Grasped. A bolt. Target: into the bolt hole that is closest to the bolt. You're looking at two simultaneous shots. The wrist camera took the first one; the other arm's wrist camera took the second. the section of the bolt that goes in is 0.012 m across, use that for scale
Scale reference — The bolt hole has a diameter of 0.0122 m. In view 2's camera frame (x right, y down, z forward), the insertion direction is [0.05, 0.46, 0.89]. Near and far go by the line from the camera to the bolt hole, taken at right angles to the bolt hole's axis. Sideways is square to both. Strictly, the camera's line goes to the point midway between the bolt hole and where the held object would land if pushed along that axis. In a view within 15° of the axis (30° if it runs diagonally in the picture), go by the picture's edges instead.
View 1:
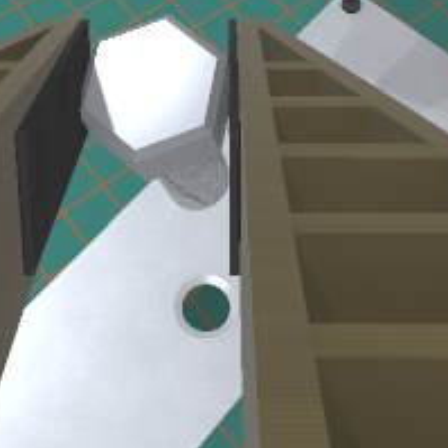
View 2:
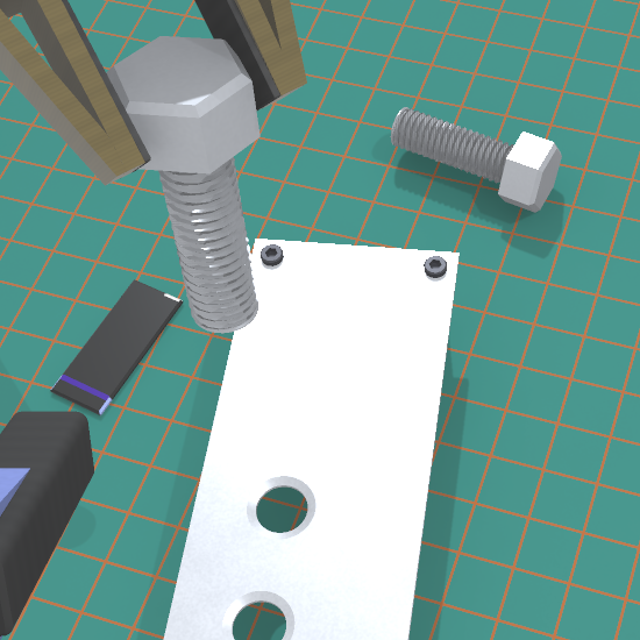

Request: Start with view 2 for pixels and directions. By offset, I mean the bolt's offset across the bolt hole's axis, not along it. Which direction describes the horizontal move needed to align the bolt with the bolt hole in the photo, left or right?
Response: Left

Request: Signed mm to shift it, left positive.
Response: 2.5 mm
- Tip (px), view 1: (197, 178)
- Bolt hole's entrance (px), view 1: (206, 306)

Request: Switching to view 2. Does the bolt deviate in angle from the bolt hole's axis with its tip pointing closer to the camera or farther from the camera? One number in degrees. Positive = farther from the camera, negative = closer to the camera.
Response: -10

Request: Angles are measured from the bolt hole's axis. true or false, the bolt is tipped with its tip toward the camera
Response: true
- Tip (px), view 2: (225, 310)
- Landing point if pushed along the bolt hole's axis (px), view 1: (195, 306)
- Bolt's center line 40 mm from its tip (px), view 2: (186, 117)

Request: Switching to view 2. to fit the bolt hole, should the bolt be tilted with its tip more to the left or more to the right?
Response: right
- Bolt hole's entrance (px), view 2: (281, 507)
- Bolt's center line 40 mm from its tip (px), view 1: (160, 103)

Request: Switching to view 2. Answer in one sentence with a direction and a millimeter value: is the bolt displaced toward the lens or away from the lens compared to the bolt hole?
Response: It is displaced 0.8 mm away from the lens.
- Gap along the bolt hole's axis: 78.7 mm
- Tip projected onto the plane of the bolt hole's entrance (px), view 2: (290, 500)
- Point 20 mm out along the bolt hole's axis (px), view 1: (207, 281)

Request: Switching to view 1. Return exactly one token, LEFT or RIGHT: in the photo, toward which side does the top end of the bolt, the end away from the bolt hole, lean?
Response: LEFT

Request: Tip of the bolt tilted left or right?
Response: Right
